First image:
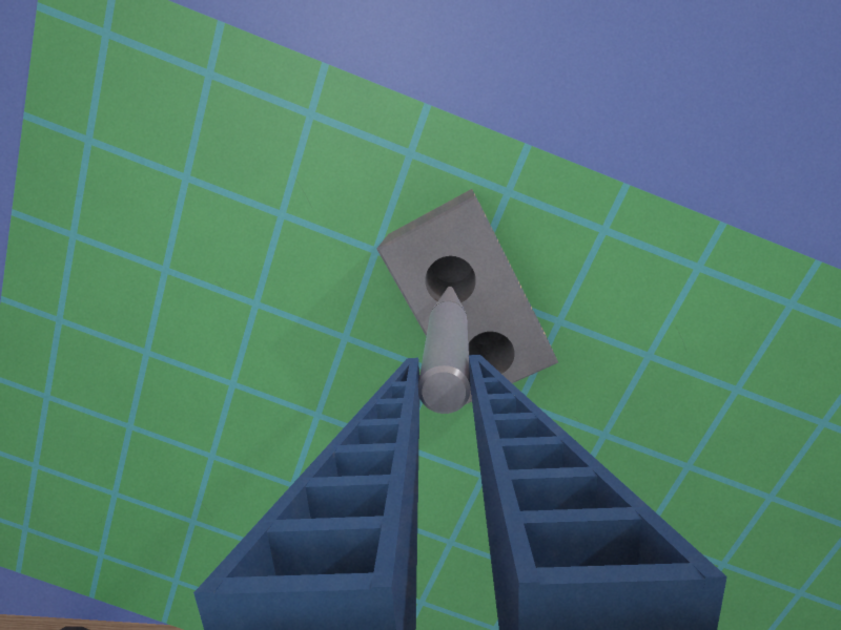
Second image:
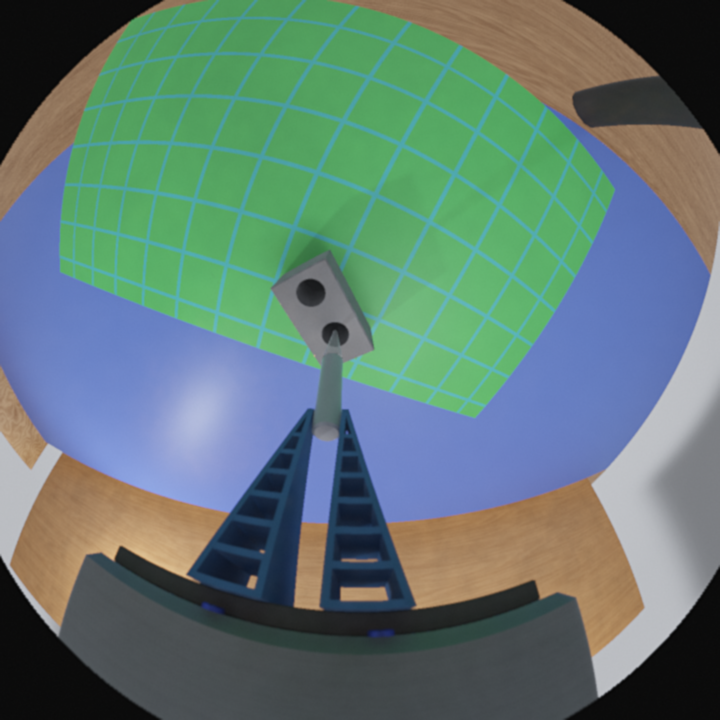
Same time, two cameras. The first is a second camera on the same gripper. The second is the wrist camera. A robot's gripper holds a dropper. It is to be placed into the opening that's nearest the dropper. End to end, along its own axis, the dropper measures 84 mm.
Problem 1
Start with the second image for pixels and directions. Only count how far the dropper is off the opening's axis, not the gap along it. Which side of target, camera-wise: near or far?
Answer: Near.

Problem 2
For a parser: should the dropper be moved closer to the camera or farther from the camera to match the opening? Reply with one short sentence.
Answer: It should be moved farther from the camera.
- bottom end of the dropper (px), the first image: (450, 289)
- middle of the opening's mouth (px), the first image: (450, 280)
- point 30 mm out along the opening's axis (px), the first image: (449, 304)
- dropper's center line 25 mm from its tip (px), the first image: (448, 309)
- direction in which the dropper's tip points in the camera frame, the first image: [0.07, -0.30, 0.95]
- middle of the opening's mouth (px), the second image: (335, 334)
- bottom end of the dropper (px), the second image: (335, 331)
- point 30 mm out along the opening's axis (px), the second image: (332, 359)
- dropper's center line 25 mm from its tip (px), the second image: (333, 351)
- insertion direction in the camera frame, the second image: [-0.05, -0.54, 0.84]
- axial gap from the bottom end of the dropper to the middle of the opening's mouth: 1.5 mm
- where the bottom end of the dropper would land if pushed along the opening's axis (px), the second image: (335, 330)
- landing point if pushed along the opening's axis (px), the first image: (450, 288)
